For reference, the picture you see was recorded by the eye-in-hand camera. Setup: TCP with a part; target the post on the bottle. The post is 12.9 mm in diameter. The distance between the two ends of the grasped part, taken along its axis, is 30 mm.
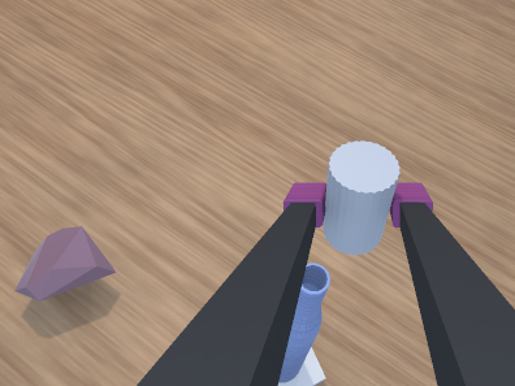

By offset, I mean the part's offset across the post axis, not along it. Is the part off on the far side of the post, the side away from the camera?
Yes
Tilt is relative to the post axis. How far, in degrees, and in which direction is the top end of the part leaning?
8° to the left
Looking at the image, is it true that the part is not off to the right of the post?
No
